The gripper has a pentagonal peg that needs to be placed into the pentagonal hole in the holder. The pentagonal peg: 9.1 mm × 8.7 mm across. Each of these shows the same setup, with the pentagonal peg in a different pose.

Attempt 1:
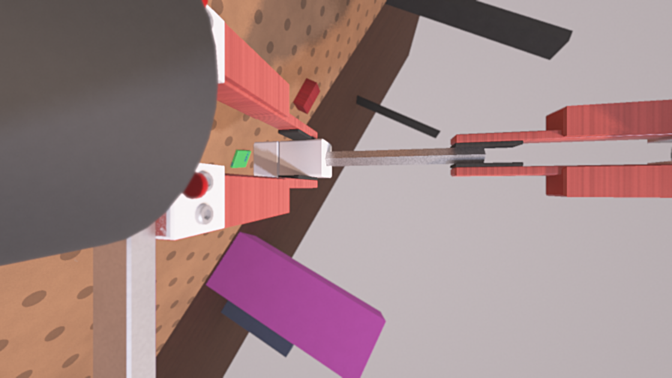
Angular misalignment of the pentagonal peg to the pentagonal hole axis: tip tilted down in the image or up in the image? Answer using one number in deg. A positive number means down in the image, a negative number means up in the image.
0.0
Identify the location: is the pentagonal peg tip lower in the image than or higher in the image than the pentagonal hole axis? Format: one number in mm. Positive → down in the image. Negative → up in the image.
0.0
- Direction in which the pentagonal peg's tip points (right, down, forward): [-0.97, 0.00, 0.23]
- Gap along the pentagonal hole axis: 0.1 mm

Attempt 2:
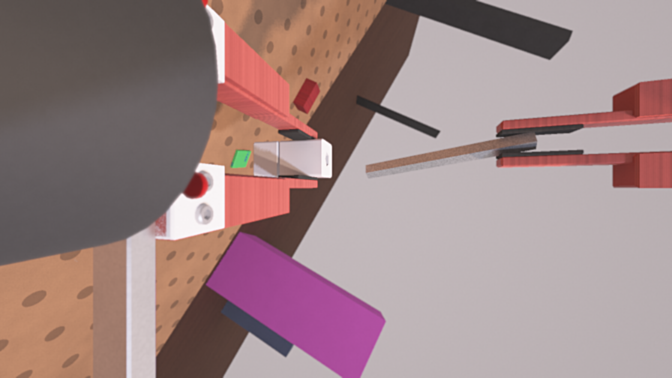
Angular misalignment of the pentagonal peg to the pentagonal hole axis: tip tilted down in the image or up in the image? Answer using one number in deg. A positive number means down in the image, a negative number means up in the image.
9.8
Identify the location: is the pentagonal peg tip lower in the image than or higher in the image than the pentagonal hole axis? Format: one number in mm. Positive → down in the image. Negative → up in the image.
8.3
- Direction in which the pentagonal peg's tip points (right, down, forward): [-0.89, 0.15, 0.42]
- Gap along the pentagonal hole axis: 24.4 mm

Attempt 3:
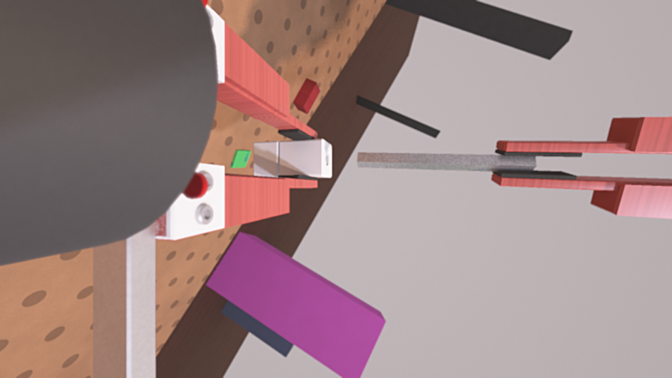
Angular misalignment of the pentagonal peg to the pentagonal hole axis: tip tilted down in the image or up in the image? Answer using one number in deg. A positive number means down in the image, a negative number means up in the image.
-2.7
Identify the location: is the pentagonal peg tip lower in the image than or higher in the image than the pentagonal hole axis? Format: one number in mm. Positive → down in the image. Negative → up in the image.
0.4
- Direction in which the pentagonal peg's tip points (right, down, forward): [-0.97, -0.05, 0.22]
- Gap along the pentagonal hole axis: 20.6 mm

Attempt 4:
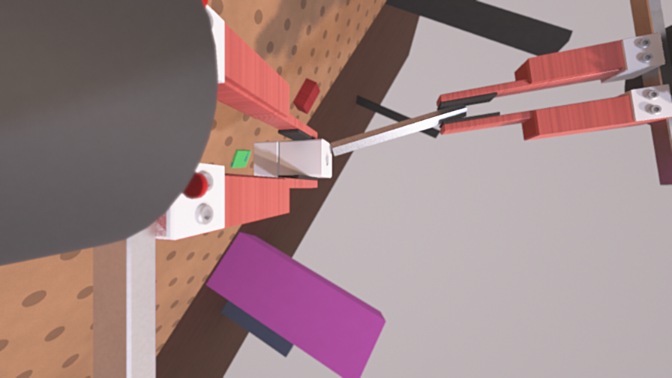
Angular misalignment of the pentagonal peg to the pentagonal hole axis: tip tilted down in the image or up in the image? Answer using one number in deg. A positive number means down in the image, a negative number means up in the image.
14.9
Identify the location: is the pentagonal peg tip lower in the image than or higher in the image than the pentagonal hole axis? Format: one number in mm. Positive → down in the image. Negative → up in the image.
-6.0
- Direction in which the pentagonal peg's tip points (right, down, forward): [-0.96, 0.28, 0.03]
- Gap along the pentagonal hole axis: 1.7 mm
